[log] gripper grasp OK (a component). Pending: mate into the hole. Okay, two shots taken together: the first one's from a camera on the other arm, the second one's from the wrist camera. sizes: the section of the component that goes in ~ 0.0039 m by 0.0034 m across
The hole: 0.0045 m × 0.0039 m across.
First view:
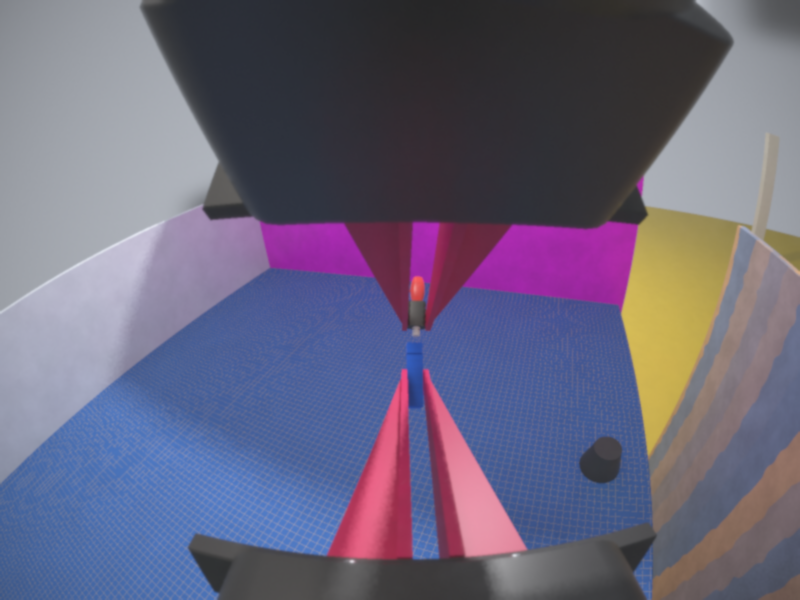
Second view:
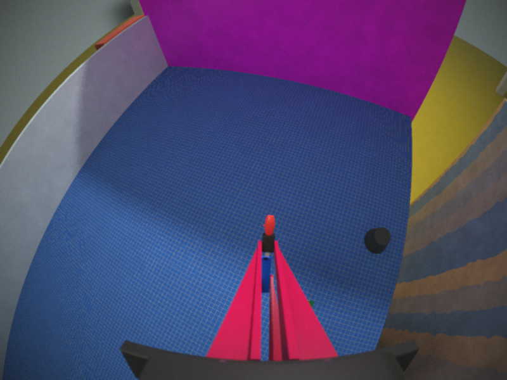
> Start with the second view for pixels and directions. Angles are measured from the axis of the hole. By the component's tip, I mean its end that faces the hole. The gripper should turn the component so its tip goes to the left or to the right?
So the tip goes to the right.

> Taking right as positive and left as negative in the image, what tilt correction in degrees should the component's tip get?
3°

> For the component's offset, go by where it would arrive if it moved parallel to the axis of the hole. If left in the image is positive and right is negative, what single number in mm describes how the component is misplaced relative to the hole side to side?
-0.8 mm
